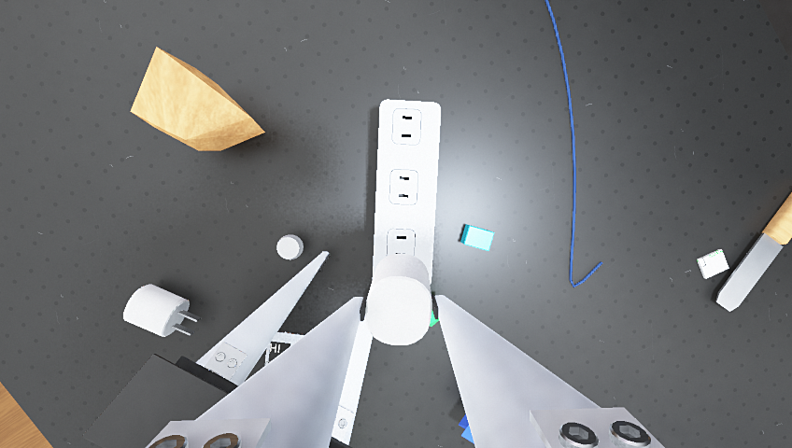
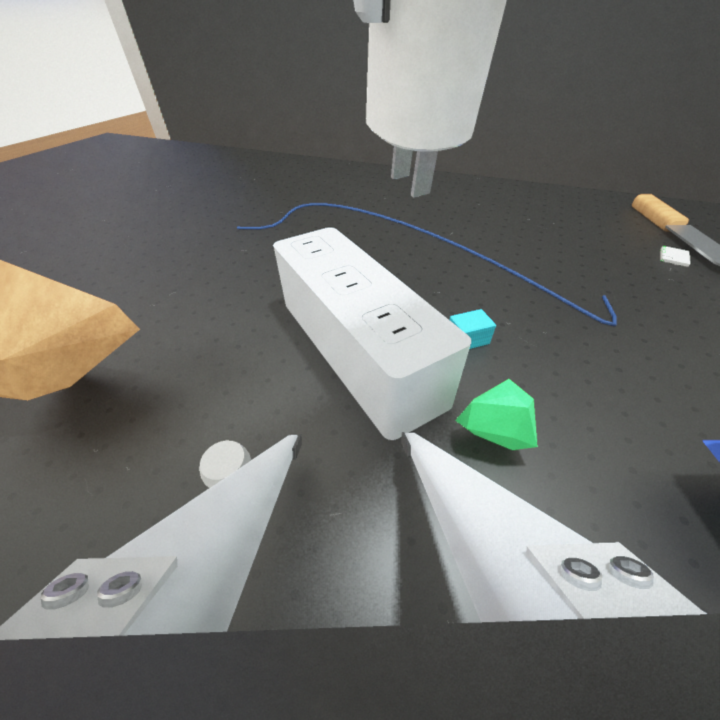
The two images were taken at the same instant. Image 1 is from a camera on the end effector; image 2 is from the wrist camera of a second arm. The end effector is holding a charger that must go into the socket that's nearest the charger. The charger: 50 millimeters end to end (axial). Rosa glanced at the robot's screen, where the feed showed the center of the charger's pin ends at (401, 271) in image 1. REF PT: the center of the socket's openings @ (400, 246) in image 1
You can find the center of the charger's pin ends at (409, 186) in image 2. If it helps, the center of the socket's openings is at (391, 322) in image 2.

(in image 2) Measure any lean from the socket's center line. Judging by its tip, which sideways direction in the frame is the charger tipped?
Left

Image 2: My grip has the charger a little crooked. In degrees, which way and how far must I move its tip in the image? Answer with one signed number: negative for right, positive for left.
-3.1°

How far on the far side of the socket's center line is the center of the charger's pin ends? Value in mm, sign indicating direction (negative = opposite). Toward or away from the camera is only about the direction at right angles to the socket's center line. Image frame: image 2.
-4.4

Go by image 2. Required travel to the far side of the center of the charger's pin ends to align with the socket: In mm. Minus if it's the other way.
4.4

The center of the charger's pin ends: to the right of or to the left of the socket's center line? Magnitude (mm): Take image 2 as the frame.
Right, 3.2 mm

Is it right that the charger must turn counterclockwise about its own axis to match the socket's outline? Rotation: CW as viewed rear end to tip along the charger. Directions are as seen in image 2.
Yes

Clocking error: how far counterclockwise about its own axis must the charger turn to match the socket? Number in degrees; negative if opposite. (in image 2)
4.3

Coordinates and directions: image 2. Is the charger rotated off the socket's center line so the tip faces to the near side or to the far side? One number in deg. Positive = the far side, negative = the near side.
7.4

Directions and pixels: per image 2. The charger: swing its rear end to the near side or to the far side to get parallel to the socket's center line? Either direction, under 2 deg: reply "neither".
Far side

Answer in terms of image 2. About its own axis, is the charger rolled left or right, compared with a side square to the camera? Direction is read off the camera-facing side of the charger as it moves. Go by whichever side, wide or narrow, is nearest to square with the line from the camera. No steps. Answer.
Right
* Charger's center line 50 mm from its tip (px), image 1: (398, 312)
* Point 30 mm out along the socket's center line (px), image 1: (401, 252)
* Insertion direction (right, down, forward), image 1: [-0.03, -0.07, 1.00]
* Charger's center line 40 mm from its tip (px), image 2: (433, 16)
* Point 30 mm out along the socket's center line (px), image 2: (395, 265)
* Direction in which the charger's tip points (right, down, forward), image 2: [-0.02, 0.60, 0.80]
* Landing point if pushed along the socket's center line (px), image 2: (397, 329)
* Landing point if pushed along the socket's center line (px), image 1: (400, 253)

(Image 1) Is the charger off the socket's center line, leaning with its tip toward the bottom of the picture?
No

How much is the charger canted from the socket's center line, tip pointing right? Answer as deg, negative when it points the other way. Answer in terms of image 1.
2.4
